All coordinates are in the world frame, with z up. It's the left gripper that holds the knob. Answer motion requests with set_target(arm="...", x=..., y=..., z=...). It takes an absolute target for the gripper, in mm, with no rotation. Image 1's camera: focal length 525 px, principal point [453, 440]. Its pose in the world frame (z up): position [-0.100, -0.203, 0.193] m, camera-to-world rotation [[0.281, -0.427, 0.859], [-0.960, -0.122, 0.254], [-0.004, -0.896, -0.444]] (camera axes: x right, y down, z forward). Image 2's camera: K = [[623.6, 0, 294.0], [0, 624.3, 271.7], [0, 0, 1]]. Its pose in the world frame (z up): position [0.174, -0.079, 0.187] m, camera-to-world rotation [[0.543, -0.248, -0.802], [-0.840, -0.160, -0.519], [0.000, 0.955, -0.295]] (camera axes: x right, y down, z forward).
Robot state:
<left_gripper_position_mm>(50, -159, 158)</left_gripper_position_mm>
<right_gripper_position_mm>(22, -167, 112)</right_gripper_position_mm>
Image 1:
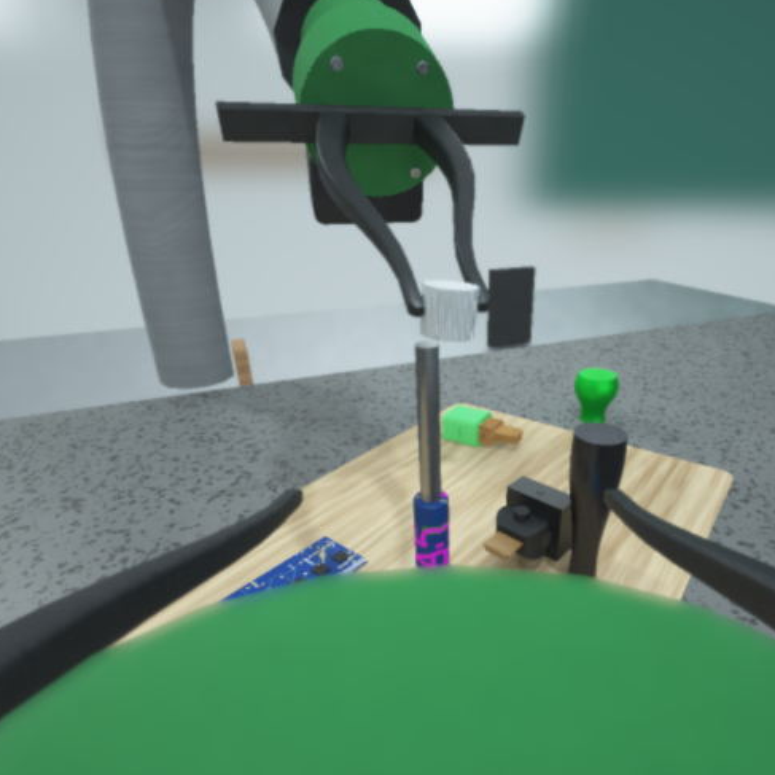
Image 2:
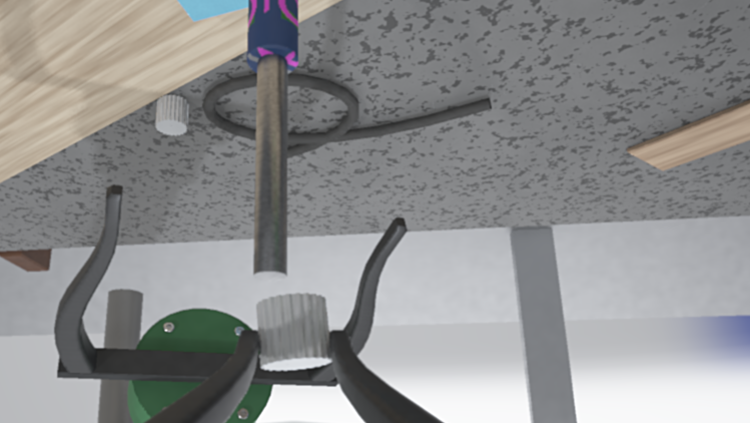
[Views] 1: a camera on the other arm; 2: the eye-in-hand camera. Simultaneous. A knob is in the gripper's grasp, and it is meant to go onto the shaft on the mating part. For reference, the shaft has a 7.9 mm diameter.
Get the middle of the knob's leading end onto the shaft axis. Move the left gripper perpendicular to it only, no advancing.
set_target(arm="left", x=53, y=-151, z=158)
